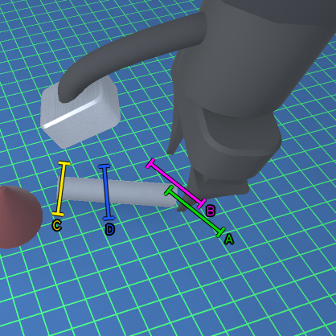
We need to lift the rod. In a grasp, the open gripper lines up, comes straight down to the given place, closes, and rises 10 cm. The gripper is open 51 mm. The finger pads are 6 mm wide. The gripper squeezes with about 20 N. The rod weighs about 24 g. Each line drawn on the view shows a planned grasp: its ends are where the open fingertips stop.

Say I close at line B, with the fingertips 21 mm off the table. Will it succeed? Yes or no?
No
